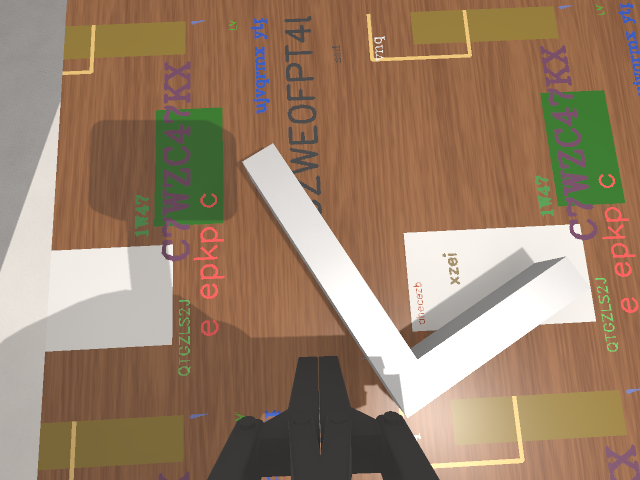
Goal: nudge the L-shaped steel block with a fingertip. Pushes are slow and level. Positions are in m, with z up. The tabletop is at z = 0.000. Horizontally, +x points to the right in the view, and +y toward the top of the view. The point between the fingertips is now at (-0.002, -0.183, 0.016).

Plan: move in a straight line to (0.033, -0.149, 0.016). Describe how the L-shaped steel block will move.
It slides along with almost no turn.

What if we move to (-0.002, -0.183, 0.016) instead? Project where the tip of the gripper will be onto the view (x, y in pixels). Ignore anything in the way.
(317, 370)

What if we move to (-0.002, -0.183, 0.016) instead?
(318, 370)
